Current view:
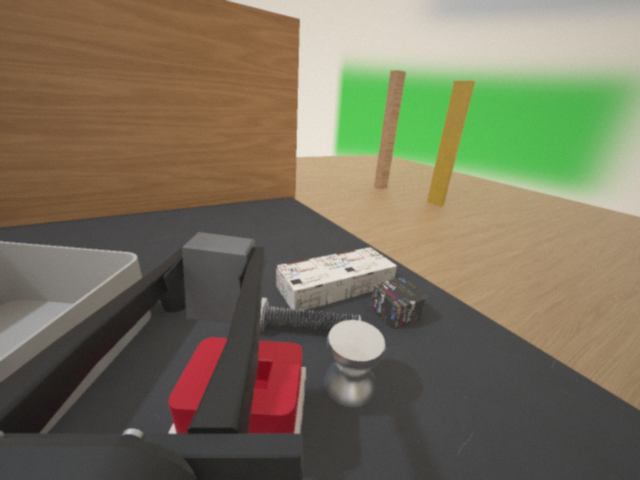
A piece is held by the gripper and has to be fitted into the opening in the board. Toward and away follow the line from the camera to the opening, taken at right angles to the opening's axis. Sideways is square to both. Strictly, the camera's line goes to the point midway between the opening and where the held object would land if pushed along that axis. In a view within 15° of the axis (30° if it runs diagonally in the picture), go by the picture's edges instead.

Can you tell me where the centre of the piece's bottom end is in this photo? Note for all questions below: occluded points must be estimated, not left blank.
(221, 312)

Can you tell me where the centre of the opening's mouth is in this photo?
(242, 371)

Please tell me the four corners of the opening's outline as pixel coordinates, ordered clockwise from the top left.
(221, 357), (272, 360), (265, 387), (209, 383)

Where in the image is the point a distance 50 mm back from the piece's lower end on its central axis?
(220, 243)

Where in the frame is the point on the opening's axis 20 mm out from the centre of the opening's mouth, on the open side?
(240, 349)

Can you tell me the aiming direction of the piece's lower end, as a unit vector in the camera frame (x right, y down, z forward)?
[-0.15, 0.90, 0.40]

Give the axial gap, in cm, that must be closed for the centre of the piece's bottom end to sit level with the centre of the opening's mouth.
3.58 cm

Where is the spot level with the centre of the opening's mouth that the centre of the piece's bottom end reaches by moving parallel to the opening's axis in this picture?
(225, 352)

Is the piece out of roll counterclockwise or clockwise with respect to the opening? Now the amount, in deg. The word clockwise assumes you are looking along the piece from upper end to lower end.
Counterclockwise, 1.2°

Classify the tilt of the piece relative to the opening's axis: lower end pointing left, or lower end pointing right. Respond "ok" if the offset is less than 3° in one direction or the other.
Left

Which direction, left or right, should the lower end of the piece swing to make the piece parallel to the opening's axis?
Right

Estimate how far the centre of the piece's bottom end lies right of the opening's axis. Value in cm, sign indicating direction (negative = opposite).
-0.97

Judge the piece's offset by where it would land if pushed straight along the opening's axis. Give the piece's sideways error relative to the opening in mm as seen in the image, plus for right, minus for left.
-9.7 mm

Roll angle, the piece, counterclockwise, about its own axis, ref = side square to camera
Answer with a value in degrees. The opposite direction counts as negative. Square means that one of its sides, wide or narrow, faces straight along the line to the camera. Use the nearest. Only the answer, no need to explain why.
-18.2

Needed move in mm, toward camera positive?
20.1 mm

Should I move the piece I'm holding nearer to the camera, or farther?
I should move it nearer.

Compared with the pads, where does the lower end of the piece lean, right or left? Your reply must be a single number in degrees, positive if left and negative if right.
8.1
